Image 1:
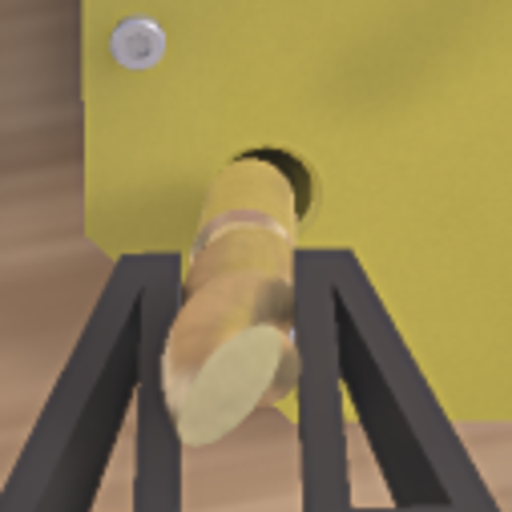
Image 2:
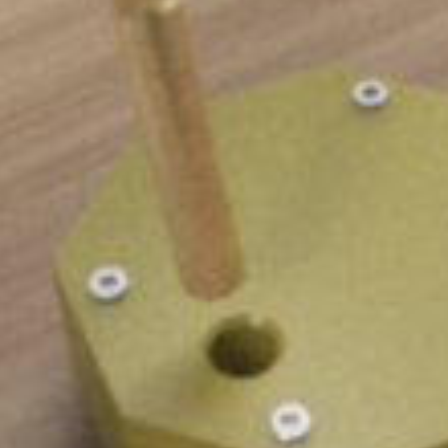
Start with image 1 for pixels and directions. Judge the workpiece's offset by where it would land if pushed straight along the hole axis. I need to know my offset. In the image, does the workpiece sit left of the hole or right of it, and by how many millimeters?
Left of it, 1.6 mm
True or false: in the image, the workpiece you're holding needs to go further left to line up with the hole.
False
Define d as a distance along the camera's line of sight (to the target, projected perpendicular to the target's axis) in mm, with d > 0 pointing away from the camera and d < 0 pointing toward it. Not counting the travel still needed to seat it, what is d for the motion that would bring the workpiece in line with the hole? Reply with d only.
3.7
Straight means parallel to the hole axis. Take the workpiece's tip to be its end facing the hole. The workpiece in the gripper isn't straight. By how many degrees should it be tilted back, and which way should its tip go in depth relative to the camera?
21°, tip toward the camera
